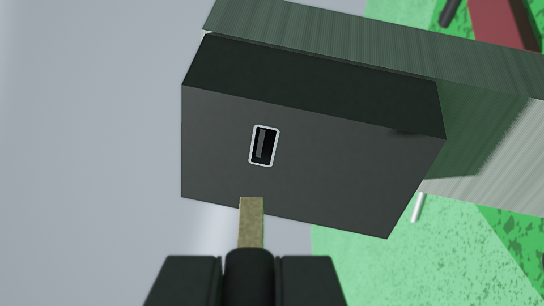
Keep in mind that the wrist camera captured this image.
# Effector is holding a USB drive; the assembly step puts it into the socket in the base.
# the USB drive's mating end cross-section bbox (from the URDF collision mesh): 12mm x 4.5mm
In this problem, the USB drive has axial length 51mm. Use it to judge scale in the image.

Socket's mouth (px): (263,146)
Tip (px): (252,215)
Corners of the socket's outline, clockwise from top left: (256,126), (277,130), (269,165), (250,161)
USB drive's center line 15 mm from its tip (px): (250,284)
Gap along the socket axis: 24.2 mm
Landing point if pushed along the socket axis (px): (270,133)

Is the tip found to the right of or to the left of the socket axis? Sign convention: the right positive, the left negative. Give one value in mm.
+0.9

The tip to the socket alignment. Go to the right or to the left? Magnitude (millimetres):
Left, 0.9 mm

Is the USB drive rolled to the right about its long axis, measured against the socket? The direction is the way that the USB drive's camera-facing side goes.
No

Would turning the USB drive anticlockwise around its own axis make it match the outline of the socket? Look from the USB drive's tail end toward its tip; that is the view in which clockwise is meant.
No

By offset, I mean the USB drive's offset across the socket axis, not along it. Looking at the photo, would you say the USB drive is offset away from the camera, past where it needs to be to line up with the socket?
No

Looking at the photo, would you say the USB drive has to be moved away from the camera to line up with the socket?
Yes

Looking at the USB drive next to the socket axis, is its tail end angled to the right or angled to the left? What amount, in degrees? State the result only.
Right, 8 degrees

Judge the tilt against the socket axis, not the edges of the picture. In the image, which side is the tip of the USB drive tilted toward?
Left

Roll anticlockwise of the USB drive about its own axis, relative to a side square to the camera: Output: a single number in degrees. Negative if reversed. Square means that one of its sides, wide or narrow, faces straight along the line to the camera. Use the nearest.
+3
